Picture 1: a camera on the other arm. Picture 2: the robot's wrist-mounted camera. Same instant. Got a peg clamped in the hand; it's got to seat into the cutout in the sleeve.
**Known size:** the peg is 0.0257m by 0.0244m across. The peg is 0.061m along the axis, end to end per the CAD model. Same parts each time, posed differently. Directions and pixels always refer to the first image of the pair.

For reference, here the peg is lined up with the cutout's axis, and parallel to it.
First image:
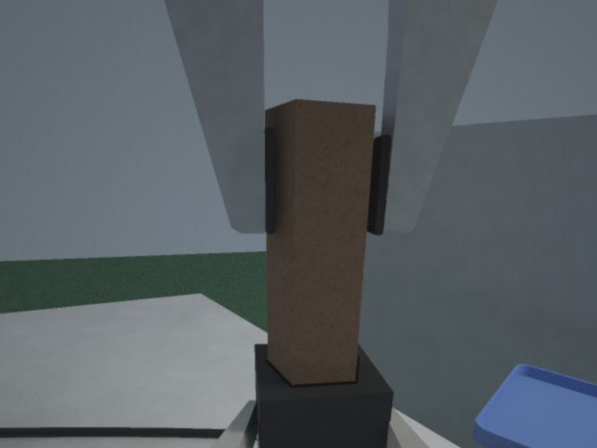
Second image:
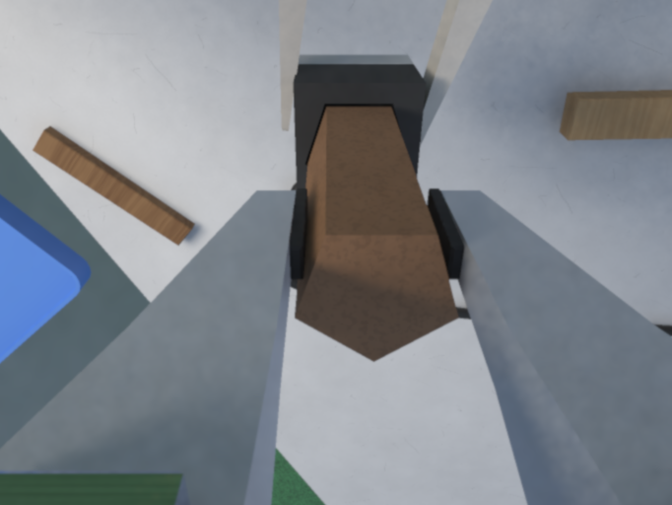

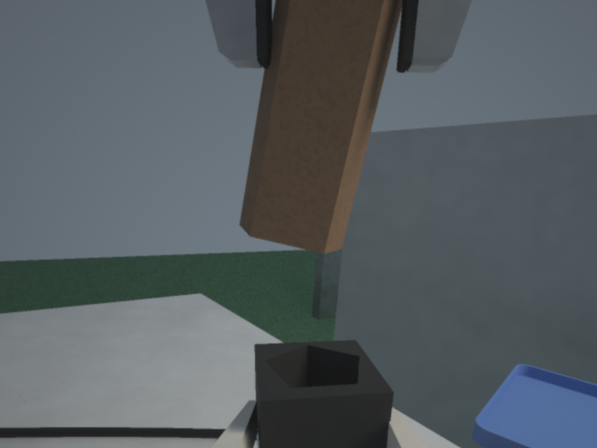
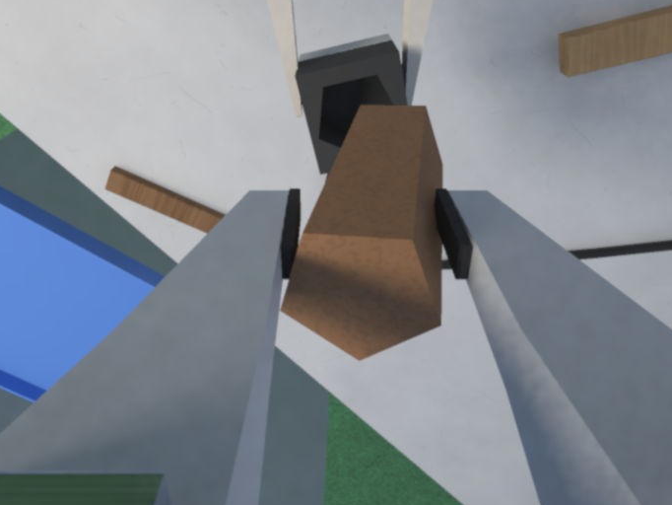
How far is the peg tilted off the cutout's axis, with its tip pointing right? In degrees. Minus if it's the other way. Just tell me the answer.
-11
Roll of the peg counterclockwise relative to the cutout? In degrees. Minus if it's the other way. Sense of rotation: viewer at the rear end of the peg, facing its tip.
-10
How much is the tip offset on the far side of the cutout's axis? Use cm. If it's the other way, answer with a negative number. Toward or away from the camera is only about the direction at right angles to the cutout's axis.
-0.24
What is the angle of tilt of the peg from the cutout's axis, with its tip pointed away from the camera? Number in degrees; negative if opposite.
-1
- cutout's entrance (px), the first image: [316, 365]
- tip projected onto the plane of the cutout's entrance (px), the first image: [288, 368]

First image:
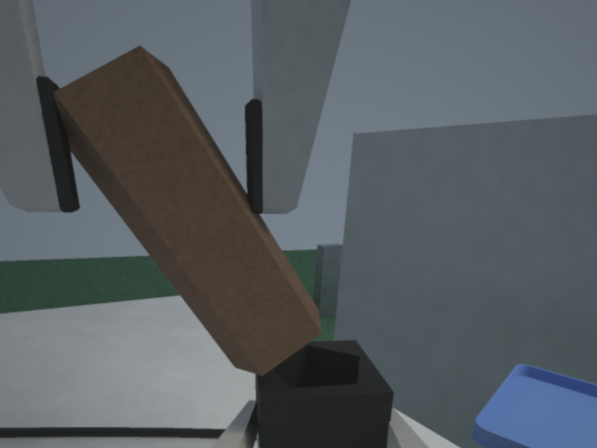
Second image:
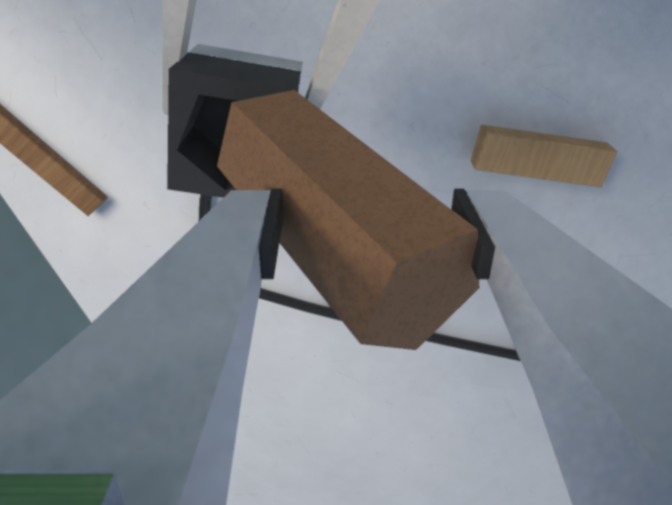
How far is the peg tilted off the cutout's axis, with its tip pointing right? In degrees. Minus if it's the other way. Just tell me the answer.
32
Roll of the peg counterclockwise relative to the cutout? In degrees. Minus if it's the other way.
9
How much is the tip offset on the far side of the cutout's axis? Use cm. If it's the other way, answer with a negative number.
-0.80
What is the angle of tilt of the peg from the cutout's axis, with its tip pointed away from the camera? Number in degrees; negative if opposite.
2
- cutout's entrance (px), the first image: [316, 365]
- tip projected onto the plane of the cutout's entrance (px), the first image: [281, 378]

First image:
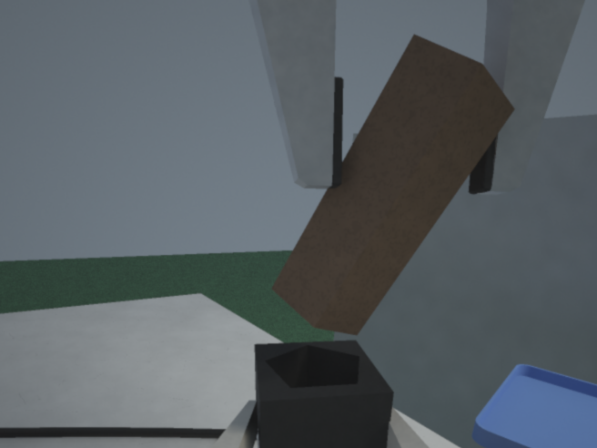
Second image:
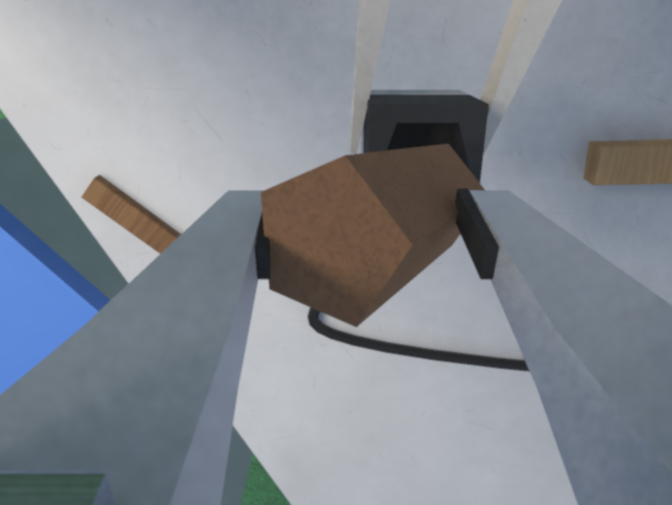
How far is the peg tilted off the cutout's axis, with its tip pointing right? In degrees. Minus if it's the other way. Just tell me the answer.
-28
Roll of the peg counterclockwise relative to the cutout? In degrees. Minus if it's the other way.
25
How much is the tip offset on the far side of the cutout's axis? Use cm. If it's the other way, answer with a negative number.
0.41
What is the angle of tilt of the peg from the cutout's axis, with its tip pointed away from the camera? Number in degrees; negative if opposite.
5
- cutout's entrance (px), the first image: [316, 365]
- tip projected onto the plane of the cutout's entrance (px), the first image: [313, 358]

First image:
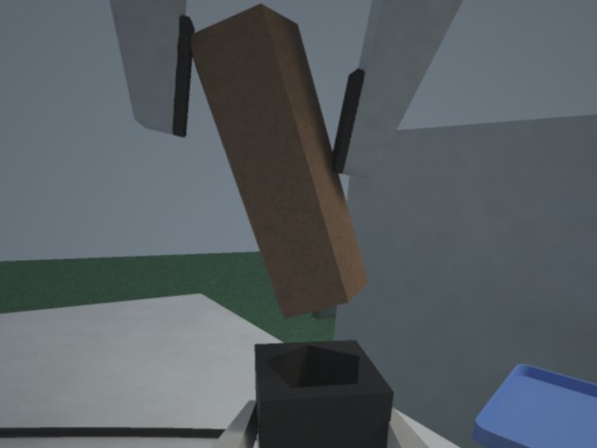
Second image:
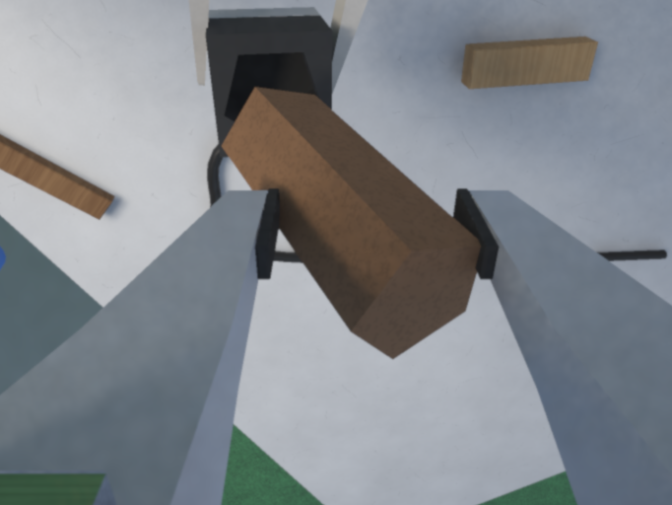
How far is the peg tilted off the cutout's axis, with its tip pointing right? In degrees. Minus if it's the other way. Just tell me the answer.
19
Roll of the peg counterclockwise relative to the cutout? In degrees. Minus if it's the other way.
-17
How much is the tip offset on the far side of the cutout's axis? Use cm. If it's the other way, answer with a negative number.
0.31
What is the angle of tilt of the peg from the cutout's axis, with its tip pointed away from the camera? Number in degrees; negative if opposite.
-2
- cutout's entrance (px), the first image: [316, 365]
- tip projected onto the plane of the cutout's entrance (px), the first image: [318, 360]
